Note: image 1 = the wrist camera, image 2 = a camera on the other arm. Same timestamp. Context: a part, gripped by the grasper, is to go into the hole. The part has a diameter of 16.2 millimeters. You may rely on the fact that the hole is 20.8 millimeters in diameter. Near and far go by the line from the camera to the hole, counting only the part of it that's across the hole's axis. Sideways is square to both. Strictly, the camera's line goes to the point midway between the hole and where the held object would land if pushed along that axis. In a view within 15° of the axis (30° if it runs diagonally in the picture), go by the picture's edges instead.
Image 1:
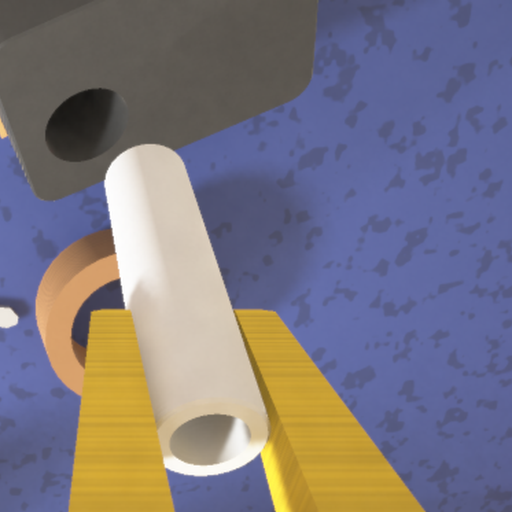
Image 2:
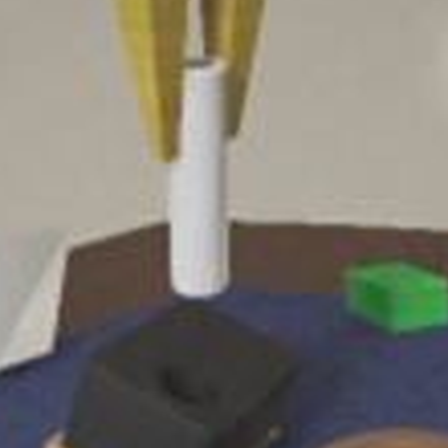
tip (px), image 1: (145, 180)
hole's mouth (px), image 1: (87, 126)
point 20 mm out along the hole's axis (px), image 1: (117, 182)
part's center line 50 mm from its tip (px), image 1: (188, 353)
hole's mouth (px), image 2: (188, 385)
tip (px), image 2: (199, 282)
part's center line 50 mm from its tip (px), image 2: (196, 122)
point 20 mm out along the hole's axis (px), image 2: (209, 330)
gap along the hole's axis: 31 mm
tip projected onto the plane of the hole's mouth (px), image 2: (168, 368)
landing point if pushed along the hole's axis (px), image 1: (93, 90)
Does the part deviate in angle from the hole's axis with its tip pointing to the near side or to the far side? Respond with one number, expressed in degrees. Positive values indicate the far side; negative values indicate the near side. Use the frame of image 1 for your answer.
17.6
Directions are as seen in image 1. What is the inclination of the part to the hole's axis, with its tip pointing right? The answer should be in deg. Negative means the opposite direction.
8.8
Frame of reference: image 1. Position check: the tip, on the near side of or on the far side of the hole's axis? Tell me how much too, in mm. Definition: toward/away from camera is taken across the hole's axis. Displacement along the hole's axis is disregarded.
near side, 8 mm
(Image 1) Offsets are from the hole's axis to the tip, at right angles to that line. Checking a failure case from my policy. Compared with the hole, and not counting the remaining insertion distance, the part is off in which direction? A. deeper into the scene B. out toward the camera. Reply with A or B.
B
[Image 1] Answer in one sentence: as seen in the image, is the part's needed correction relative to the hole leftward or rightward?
Its needed correction is leftward.
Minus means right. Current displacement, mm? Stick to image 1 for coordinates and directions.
-5 mm
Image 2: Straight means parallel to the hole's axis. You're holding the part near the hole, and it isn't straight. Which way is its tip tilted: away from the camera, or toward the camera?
away
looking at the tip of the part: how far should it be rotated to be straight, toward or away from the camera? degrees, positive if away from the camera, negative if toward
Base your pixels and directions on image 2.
-7.1°
